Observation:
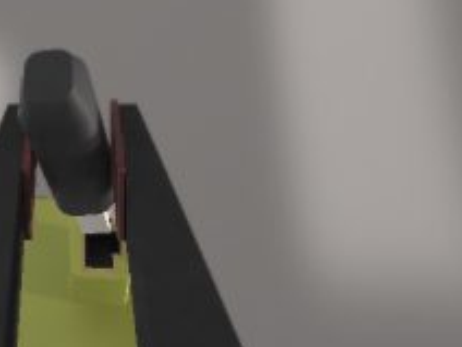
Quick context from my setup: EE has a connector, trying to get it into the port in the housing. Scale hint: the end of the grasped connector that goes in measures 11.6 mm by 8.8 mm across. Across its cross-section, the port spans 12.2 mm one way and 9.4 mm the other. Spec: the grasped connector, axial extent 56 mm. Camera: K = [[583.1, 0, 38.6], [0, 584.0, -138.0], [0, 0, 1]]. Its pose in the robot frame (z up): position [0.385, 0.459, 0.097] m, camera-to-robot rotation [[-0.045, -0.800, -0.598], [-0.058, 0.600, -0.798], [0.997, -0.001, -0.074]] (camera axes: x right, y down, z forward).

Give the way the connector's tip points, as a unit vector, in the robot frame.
[-0.99, 0.00, 0.17]
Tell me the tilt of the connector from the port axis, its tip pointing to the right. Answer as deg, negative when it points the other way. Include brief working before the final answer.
Tip at (95, 207)
50 mm back along its center line: (54, 93)
If it were straight, that would be at (98, 92)
The difference has a component of 43.9 px to the left
At about 5.11 px/mm, that's 43.9 / 5.11 = 8.6 mm
Its rear end leans asin(8.6 / 50) = 10° that way, so its tip points to the right
Answer: 10
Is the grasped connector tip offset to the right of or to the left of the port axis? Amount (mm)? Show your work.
Tip at (95, 207), port at (98, 242)
Gap along the axis ≈ 20.8 mm
Pushed straight in, it lands at (94, 242)
Its miss has a component of 4.5 px to the left
Scale that way ≈ 3.77 px/mm
Offset = 4.5 / 3.77 = 1.2 mm
Answer: left, 1.2 mm
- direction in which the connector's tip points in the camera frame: [0.22, 0.79, 0.58]
